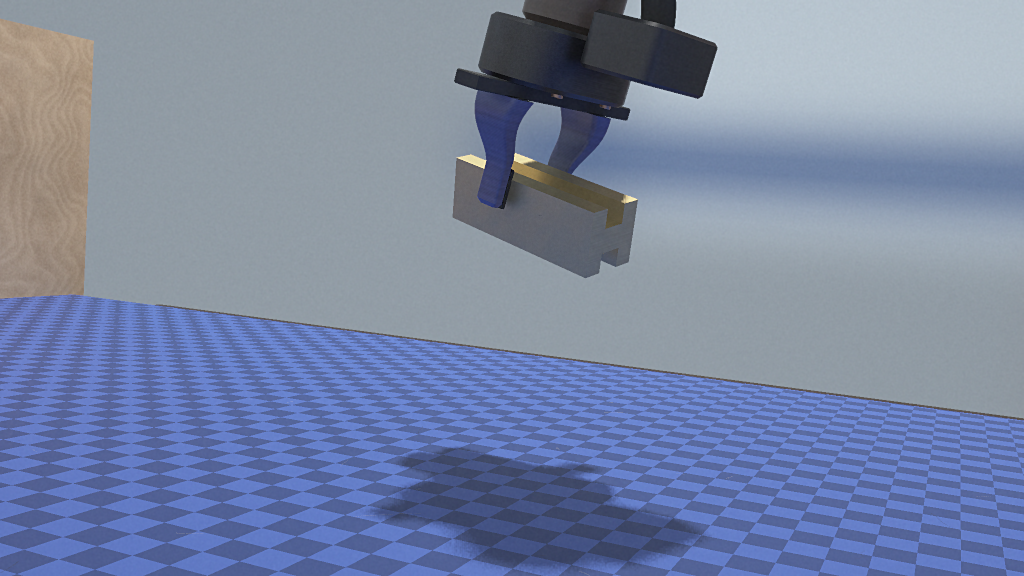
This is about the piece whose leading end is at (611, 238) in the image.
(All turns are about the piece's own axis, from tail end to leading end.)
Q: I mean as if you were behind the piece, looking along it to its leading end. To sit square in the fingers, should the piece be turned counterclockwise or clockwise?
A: Counterclockwise
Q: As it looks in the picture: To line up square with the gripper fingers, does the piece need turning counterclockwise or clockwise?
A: Clockwise
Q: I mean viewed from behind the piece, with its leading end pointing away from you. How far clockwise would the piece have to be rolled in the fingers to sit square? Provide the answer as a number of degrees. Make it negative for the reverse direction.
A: -15
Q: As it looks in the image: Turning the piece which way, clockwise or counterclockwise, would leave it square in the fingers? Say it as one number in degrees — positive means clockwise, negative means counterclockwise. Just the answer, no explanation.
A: 15
